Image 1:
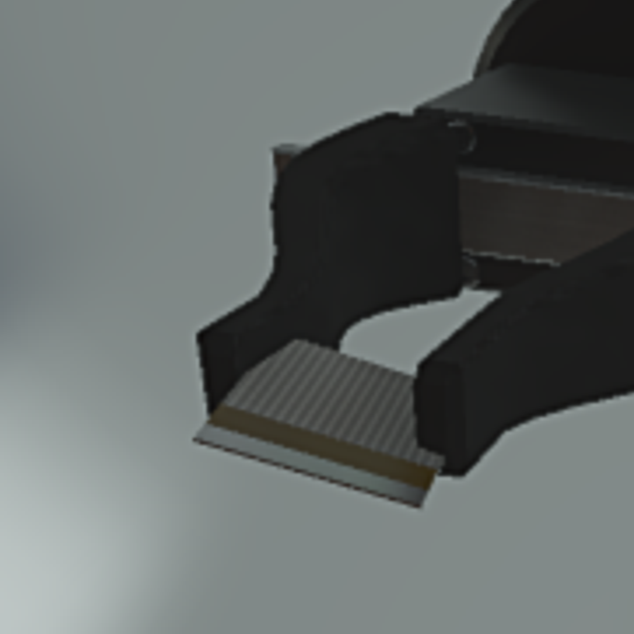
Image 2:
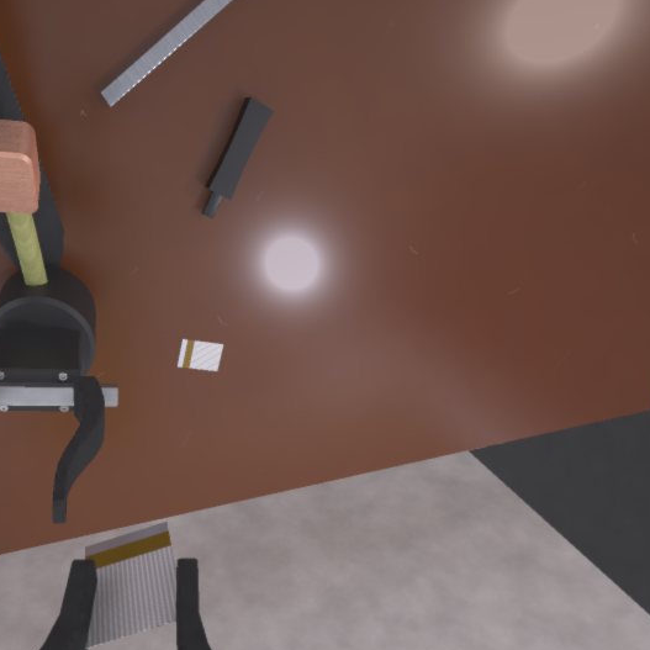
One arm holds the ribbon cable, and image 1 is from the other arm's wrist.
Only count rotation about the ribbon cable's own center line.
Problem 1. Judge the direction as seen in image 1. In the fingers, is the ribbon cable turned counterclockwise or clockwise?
clockwise
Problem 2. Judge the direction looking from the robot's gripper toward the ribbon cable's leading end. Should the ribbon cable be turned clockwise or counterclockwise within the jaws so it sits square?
clockwise
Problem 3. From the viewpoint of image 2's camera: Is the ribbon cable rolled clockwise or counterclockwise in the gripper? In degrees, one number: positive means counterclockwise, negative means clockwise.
14.3
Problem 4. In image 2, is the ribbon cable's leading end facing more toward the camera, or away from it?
away
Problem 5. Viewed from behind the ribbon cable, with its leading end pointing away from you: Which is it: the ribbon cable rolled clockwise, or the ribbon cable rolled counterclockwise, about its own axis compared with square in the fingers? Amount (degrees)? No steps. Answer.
counterclockwise, 14.3 degrees
